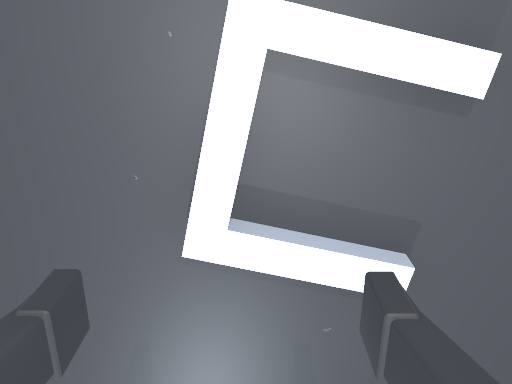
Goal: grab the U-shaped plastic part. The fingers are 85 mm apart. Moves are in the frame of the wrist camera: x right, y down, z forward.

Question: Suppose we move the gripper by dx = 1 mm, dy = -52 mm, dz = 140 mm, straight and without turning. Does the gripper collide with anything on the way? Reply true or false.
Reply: false

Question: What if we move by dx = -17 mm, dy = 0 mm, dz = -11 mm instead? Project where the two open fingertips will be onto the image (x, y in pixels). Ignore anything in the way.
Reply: (10, 309) and (310, 311)

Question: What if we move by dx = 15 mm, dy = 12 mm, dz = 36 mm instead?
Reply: (161, 308) and (377, 309)

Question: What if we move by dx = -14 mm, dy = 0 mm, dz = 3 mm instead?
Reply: (44, 298) and (314, 300)
